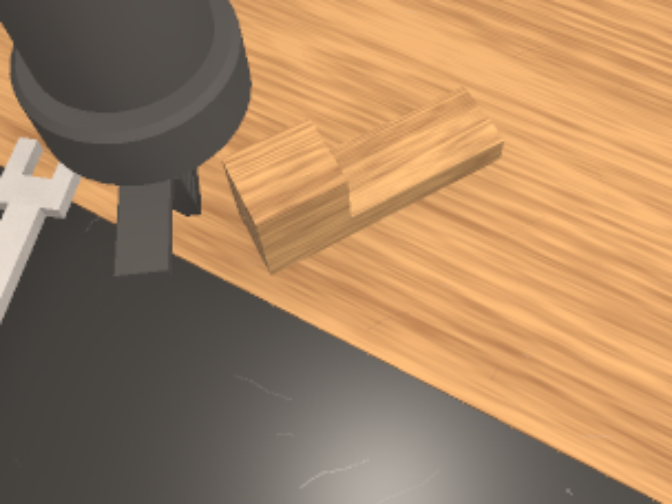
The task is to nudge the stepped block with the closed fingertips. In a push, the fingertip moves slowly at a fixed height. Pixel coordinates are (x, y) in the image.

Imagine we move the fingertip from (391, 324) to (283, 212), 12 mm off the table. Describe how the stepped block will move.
It slides, and turns clockwise by about 30° (seen from above).
